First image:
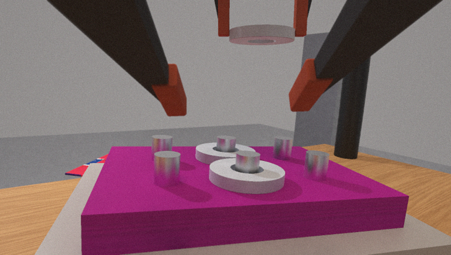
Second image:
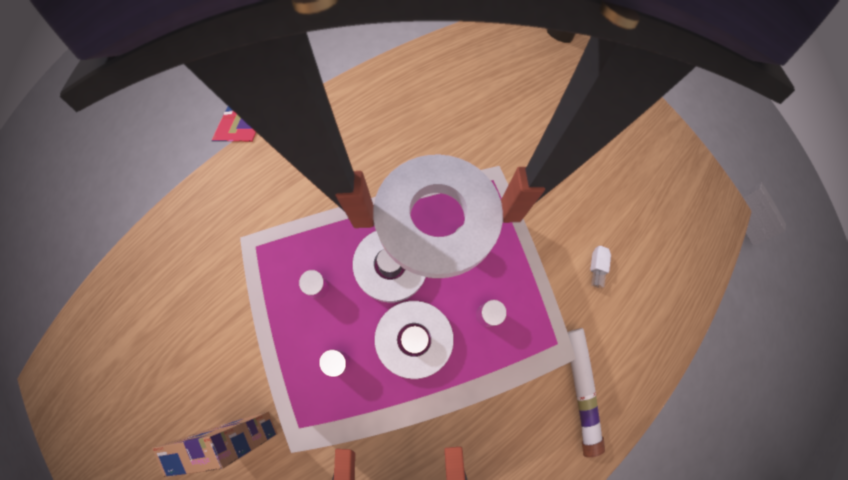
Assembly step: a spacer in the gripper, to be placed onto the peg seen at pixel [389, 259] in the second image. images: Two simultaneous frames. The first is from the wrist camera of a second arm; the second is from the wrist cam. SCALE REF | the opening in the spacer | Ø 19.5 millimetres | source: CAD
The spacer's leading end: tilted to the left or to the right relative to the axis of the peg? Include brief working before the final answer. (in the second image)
Leading end at (437, 217)
10 mm back along its center line: (438, 205)
If it were straight, that would be at (440, 205)
The difference has a component of 1.8 px to the left
At about 3.06 px/mm, that's 1.8 / 3.06 = 0.6 mm
Its tail end leans asin(0.6 / 10) = 3° that way, so its leading end points to the right
Answer: Right
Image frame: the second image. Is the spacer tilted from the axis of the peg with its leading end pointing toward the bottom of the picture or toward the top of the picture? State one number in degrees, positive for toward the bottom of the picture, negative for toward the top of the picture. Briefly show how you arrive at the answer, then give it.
Leading end at (437, 217)
10 mm back along its center line: (438, 205)
If it were straight, that would be at (440, 205)
The difference has a component of 0.2 px toward the bottom of the picture
At about 2.8 px/mm, that's 0.2 / 2.8 = 0.1 mm
Its tail end leans asin(0.1 / 10) = 1° that way, so its leading end points toward the top of the picture
Answer: -1
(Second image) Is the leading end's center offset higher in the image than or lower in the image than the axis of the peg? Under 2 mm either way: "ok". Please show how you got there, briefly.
Leading end at (437, 217), peg at (389, 259)
Gap along the axis ≈ 68.4 mm
Pushed straight on, it lands at (424, 264)
Its miss has a component of 4.6 px toward the bottom of the picture
Scale that way ≈ 1.75 px/mm
Offset = 4.6 / 1.75 = 2.6 mm
Answer: Lower
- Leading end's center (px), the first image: (261, 41)
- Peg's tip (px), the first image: (226, 137)
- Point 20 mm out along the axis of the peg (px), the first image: (228, 110)
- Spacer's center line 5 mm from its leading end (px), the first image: (261, 33)
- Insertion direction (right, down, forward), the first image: [-0.06, 0.98, 0.17]
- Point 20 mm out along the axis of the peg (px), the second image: (388, 249)
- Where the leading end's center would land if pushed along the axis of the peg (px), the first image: (253, 140)
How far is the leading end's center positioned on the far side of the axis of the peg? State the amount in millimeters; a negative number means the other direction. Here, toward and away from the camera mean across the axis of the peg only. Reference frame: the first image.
-2.2
